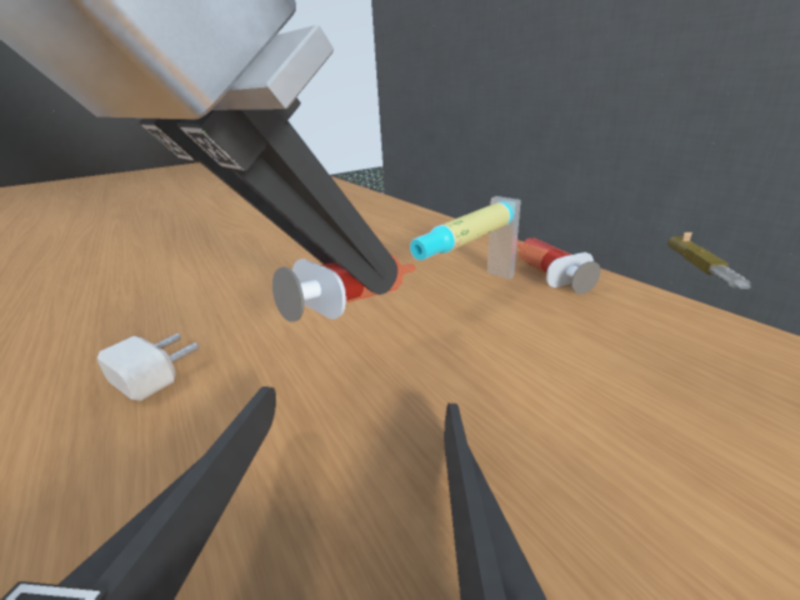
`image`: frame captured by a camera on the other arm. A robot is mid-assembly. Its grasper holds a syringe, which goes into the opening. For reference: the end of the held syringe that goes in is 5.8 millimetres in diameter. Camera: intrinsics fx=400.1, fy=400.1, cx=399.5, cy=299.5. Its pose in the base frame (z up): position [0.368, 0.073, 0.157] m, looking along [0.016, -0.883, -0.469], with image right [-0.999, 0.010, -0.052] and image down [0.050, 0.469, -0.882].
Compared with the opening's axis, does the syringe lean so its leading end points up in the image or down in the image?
Down

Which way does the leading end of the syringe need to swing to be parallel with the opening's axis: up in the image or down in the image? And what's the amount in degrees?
Up, 9°

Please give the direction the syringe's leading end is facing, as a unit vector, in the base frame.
[-0.70, -0.69, -0.17]

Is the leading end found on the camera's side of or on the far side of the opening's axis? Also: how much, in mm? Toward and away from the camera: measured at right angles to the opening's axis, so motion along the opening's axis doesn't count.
Camera's side, 2.8 mm

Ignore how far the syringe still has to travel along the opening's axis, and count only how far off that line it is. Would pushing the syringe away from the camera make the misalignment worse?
No

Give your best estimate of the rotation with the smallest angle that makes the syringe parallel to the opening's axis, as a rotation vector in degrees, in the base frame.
[-7, 7, 0]

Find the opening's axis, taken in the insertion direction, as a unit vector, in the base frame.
[-0.71, -0.70, 0.00]

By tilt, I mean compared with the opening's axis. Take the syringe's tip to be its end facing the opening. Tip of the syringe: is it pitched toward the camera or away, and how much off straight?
Away, 5°

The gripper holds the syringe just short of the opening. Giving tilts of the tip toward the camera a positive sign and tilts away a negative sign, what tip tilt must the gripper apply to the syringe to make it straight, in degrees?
+5°

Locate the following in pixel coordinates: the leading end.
(412, 267)

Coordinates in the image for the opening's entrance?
(417, 250)

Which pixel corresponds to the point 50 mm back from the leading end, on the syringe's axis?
(341, 282)

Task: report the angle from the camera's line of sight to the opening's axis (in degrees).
47°

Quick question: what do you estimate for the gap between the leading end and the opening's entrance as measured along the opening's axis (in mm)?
11.6 mm

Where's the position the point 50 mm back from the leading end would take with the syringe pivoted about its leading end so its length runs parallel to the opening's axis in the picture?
(342, 299)

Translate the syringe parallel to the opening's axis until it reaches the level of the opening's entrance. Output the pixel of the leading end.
(426, 261)

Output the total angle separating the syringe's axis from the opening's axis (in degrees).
10°
